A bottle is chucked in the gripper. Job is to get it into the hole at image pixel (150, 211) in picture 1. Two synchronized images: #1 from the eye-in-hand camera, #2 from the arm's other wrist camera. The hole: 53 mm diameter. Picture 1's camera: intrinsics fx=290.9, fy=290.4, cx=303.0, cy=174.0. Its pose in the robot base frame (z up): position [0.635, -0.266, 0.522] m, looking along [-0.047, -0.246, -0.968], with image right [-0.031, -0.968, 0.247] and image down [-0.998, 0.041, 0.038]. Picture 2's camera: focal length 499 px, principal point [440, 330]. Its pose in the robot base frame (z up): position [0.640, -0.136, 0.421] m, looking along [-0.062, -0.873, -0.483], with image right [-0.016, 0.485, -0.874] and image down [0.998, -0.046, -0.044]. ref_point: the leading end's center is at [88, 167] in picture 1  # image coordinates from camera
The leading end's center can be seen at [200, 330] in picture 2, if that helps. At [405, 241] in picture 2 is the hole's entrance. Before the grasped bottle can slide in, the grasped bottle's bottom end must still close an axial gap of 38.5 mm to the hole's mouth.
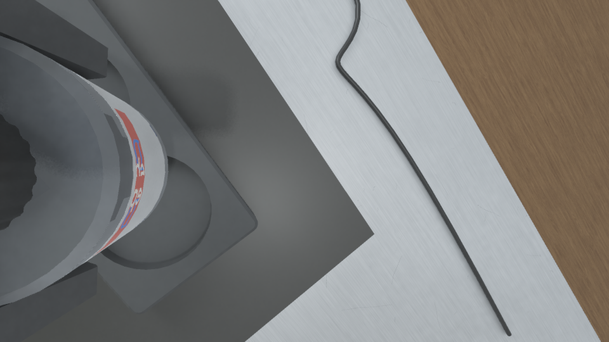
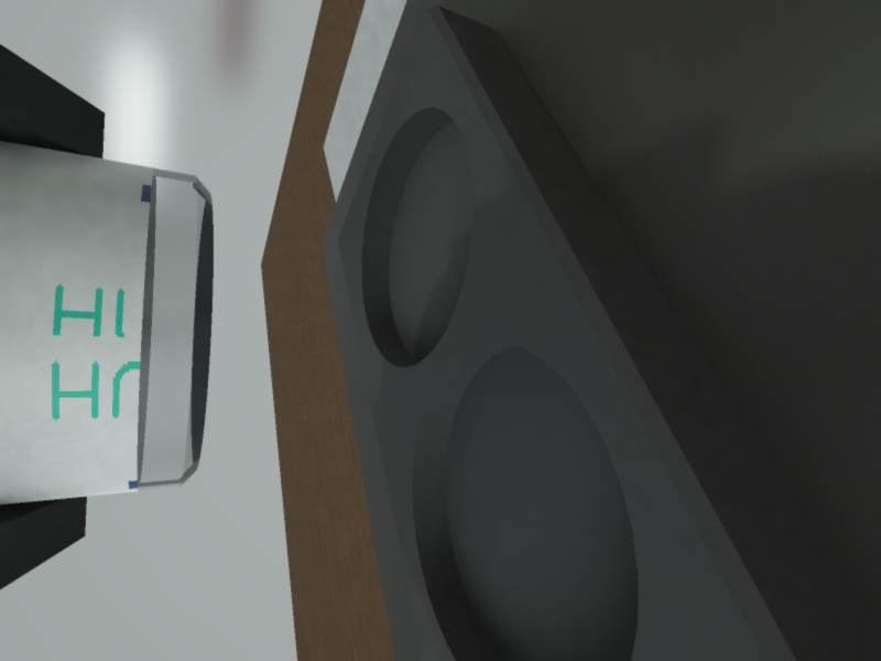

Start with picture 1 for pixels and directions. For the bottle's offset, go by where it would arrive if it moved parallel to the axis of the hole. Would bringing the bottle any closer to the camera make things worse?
No

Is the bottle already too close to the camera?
No
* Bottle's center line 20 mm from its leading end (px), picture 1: [51, 168]
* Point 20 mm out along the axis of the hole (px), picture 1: [136, 220]
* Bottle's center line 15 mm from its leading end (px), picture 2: [84, 325]
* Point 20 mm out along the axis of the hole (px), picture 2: [310, 227]
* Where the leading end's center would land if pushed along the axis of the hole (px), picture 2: [419, 339]
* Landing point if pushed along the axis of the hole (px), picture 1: [129, 166]
